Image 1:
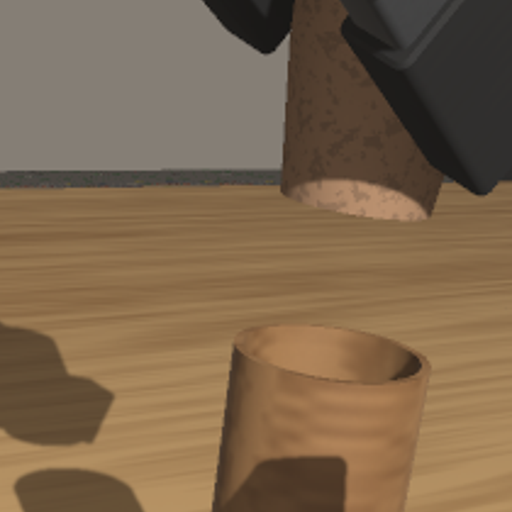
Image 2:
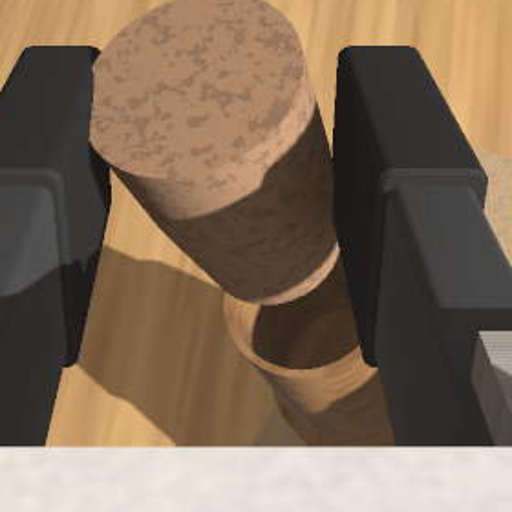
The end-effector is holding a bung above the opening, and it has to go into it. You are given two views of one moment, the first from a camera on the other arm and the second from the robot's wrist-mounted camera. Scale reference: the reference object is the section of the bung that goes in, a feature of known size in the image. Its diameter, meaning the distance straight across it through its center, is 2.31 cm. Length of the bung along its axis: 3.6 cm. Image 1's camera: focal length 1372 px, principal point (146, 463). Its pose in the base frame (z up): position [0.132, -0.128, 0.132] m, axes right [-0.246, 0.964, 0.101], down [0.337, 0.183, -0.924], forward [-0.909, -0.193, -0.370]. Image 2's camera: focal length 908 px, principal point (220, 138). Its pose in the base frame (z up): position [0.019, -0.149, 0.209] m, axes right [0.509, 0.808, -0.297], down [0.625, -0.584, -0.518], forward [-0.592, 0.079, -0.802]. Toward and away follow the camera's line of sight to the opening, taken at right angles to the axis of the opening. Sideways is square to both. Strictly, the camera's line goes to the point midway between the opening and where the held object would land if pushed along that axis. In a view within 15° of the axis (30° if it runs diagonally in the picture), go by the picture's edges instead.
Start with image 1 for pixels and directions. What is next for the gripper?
It's lined up and straight, so slide it straight in.
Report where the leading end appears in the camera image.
(355, 202)
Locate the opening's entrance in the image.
(331, 352)
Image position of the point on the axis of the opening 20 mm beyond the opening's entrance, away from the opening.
(356, 199)
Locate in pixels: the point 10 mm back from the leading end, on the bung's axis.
(370, 122)
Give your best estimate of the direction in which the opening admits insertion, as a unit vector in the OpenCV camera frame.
[-0.10, 0.92, 0.37]
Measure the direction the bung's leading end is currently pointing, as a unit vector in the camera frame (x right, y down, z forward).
[-0.14, 0.93, 0.35]
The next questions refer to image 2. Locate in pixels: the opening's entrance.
(304, 294)
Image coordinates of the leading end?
(272, 240)
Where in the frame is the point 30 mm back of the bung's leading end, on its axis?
(206, 112)
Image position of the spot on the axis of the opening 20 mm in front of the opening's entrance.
(271, 238)
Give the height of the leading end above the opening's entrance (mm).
19.6 mm
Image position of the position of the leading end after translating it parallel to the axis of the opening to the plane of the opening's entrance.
(304, 295)
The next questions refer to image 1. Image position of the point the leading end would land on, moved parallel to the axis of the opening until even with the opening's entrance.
(331, 352)
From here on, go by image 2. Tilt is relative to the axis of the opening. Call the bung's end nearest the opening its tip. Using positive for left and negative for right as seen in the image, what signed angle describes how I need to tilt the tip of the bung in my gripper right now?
-2°
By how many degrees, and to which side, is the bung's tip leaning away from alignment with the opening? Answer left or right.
2 degrees, left
